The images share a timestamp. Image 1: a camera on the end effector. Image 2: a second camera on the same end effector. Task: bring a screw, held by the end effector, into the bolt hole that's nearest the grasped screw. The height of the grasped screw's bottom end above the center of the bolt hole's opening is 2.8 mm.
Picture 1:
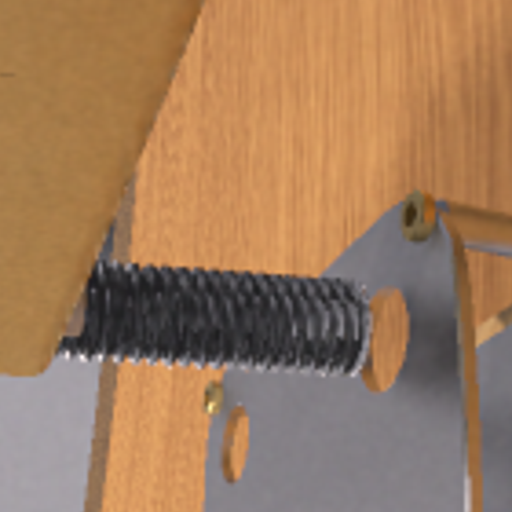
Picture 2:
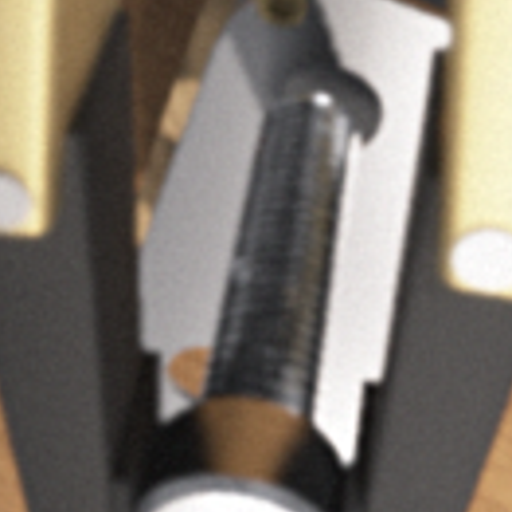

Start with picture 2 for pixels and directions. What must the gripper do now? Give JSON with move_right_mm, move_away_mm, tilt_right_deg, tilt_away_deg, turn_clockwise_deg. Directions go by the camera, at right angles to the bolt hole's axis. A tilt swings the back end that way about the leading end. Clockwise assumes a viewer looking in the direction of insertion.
{"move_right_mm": 1.9, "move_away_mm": -1.9, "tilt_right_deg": -3, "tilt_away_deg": -3, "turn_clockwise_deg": 0}
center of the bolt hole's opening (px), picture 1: (382, 339)
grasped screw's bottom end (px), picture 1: (353, 329)
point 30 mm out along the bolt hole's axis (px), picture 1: (142, 302)
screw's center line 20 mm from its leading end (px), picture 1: (195, 317)
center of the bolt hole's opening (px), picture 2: (331, 110)
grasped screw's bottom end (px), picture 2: (309, 130)
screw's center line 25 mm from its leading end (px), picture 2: (284, 270)
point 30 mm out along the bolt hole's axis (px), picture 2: (291, 263)
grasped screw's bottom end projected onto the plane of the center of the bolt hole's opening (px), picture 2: (312, 118)
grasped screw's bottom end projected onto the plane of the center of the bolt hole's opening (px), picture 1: (373, 332)
